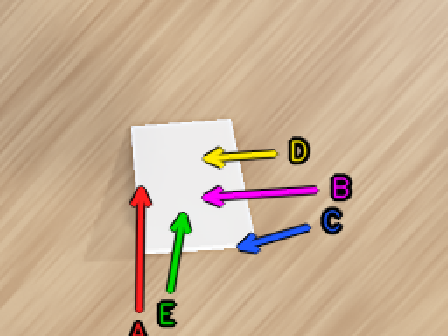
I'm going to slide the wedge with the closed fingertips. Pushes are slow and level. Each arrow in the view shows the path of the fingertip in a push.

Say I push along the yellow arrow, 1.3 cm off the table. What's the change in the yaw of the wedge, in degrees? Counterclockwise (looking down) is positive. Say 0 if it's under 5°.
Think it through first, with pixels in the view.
The push goes from [274, 153] to [206, 158].
In the view, it goes mostly left.
The center of mass is at [188, 197].
The push's line passes above the center of mass.
Pushing left, above the center of mass, turns it counterclockwise.
Answer: 21
